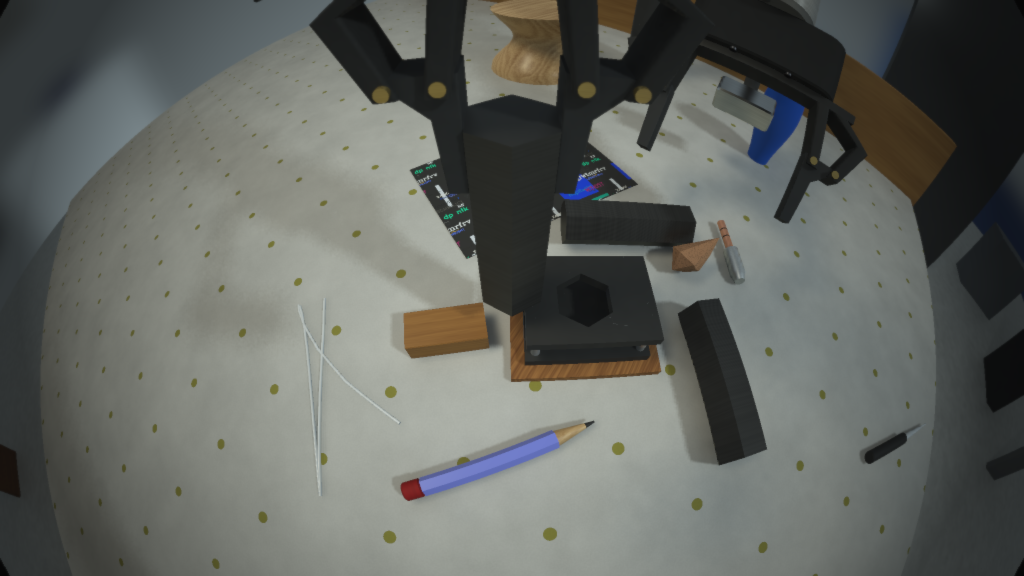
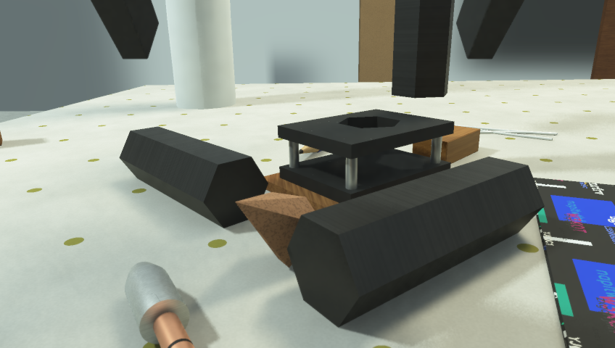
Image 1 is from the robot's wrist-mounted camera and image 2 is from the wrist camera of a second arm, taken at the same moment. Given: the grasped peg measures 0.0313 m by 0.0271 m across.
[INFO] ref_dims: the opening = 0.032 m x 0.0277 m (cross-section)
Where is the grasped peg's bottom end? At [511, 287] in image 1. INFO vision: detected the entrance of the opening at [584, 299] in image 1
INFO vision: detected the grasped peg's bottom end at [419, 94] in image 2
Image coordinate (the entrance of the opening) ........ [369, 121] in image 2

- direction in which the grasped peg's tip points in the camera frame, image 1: [0.00, 0.54, 0.84]
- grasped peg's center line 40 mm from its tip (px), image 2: [424, 15]
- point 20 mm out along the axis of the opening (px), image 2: [370, 81]
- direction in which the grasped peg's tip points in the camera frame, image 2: [0.02, 0.95, 0.31]
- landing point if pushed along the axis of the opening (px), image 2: [418, 113]
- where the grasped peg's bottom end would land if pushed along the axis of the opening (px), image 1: [511, 299]
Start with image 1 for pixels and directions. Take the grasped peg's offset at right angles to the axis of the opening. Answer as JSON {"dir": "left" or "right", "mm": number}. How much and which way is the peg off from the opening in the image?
{"dir": "left", "mm": 36.4}
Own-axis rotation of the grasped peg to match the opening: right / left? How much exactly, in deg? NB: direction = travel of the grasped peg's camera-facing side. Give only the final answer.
right, 1 degree
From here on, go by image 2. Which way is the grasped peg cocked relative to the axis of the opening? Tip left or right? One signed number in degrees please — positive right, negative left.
0
